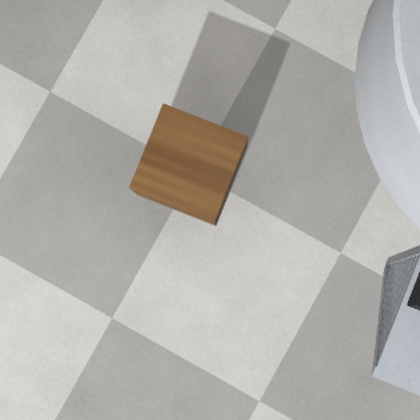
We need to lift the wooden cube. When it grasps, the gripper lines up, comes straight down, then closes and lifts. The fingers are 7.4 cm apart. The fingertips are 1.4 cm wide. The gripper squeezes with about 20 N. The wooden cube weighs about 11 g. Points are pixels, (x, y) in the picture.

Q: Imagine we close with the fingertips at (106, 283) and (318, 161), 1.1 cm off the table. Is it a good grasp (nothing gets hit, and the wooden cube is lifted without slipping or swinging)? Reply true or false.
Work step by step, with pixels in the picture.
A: Way in: clear.
The fingers overlap it by 1.5 cm from their tips.
They only catch its edge, so the first finger pushes it aside.
Answer: false
